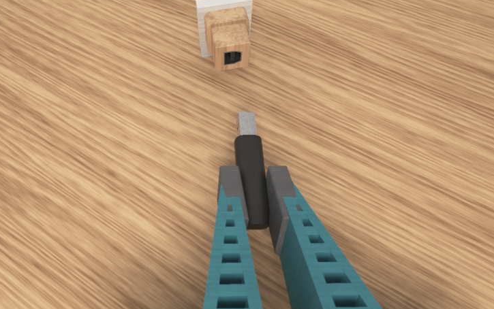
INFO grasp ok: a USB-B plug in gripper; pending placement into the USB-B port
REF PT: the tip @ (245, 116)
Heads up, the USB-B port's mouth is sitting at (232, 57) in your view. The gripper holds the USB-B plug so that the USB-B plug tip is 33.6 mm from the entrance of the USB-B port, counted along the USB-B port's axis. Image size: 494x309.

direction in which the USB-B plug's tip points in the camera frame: [-0.01, -0.88, 0.47]
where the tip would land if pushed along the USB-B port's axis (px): (231, 58)
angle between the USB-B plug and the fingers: 27°
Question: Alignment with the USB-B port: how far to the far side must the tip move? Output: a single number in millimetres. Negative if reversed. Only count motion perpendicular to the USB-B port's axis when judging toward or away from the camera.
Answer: -0.5
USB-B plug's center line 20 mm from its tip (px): (249, 156)
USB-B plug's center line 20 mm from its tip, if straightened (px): (254, 156)
